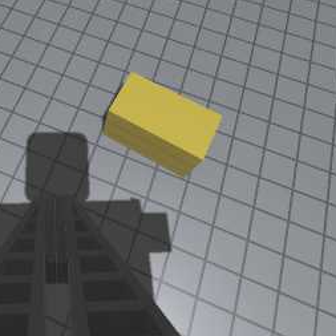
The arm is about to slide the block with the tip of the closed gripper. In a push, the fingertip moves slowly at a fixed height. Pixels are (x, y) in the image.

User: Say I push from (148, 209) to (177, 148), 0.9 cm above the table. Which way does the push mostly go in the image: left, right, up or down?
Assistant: up

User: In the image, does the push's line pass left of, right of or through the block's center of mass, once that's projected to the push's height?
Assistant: Right of it

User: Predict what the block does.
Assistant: It slides, and turns counterclockwise by about 25° (seen from above).
